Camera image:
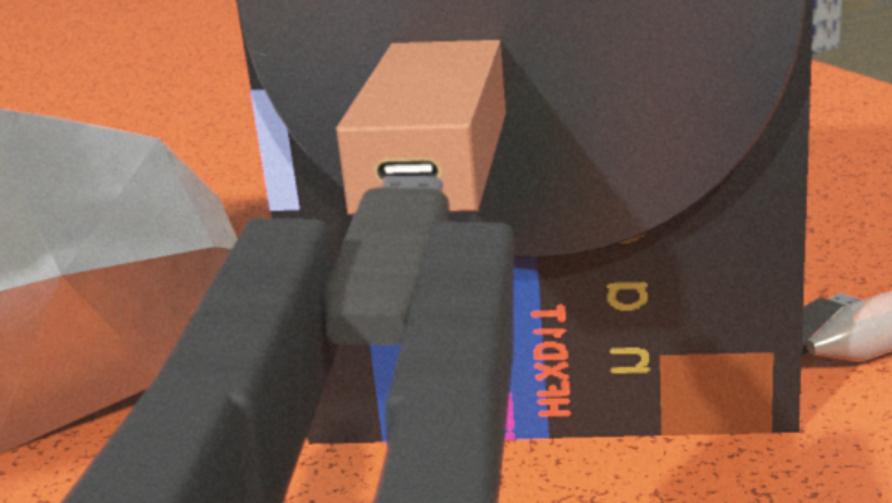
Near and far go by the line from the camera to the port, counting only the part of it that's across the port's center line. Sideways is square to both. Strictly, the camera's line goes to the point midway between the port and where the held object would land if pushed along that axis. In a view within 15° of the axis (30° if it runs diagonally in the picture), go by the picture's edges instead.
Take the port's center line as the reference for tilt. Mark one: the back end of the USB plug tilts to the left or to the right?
right
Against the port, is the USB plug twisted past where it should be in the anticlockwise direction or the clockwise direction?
clockwise
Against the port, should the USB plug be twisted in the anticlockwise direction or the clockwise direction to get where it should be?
anticlockwise
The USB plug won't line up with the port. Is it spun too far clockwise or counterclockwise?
It's spun 4° too far clockwise.
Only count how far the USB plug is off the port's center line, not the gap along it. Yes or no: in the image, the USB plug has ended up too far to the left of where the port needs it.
No
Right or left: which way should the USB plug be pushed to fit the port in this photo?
It should be pushed to the left.
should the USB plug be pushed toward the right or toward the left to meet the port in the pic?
toward the left
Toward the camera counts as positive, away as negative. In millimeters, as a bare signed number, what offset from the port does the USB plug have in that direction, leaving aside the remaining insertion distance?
4.2
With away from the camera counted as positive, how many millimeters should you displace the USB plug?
4.2 mm
